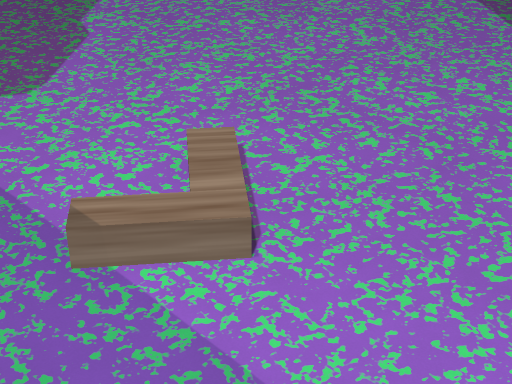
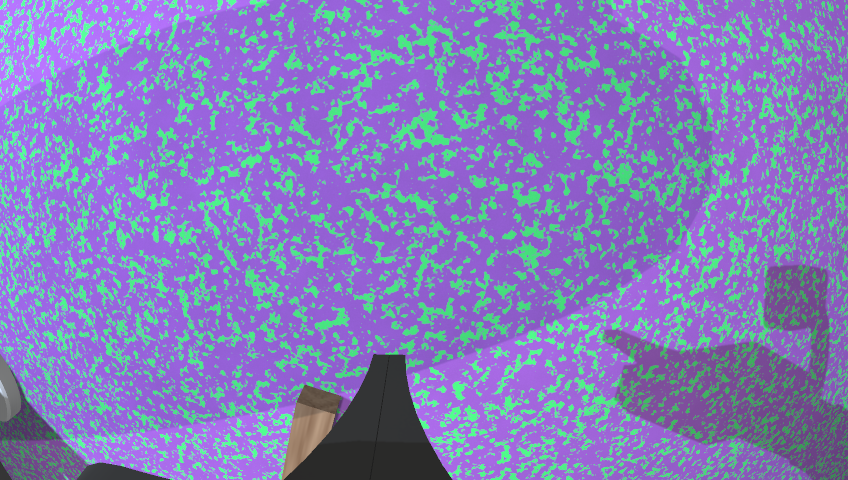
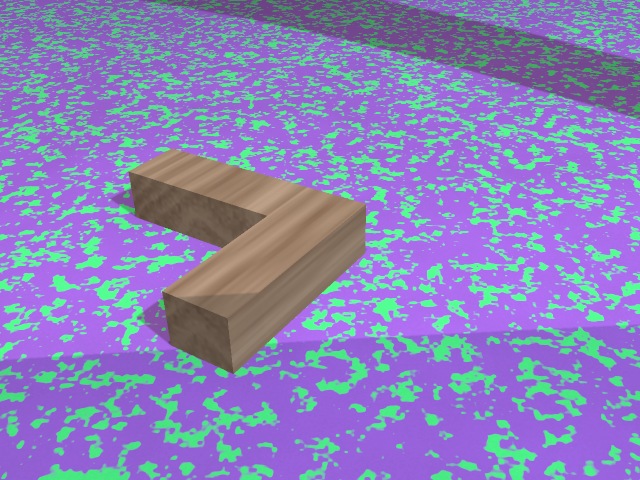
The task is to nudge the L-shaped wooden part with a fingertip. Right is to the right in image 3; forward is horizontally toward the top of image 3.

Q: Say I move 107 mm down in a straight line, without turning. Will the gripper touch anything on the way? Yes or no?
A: No
